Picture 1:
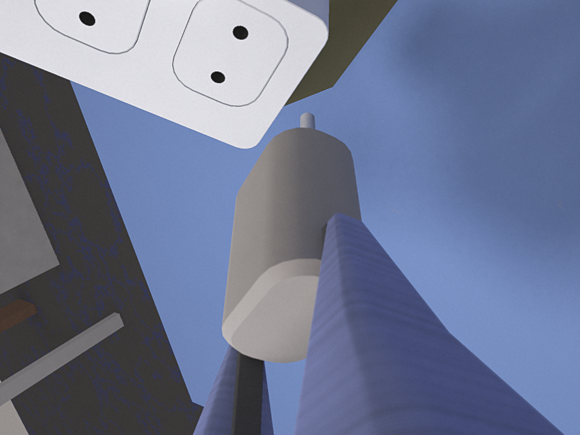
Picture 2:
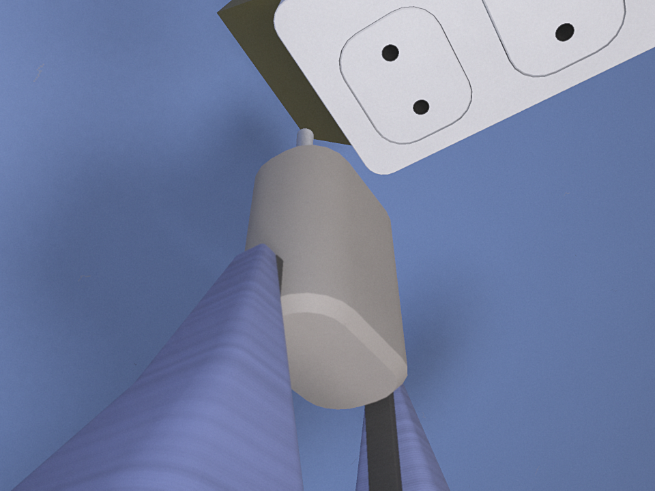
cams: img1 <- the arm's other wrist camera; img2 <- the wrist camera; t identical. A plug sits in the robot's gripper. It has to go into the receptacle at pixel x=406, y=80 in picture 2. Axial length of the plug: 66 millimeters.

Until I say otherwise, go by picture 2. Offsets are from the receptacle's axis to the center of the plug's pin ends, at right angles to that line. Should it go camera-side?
Yes.

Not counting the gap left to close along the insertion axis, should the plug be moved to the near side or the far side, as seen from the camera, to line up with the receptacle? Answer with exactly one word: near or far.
near

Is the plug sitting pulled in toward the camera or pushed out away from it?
Pushed out away from the camera, 13.1 mm.

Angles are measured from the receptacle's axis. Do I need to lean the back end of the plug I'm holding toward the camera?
Yes.

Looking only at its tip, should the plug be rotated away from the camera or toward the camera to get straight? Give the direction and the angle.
Away from the camera, 6°

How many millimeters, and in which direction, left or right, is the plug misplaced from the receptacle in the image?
21.3 mm, left

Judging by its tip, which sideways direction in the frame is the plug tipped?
Left

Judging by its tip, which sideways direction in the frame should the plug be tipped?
Right
